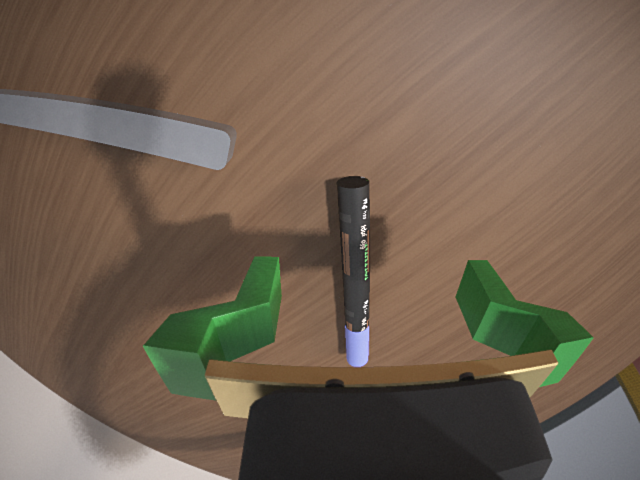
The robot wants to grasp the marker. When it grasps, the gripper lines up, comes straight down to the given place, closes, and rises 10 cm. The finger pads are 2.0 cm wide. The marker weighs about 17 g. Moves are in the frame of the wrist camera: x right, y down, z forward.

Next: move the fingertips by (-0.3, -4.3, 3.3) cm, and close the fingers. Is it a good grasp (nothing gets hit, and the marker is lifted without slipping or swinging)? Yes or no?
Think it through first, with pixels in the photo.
Open fingertips: (282, 182) and (427, 187)
Their height above the table: 0.7 cm
Way in: clear.
The fingers overlap it by 0.9 cm from their tips.
Width at the pads: 1.6 cm
Once gripped, the pads press on it head-on.
Weight: about 17 g
Center of mass: (356, 290), 6.6 cm horizontally from the middle of where it's gripped
The pads can hold that.
Answer: Yes

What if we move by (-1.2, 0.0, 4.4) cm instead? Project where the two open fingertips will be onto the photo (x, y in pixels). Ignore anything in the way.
(267, 267) and (405, 270)

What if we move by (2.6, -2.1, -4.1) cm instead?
(363, 216) and (578, 226)
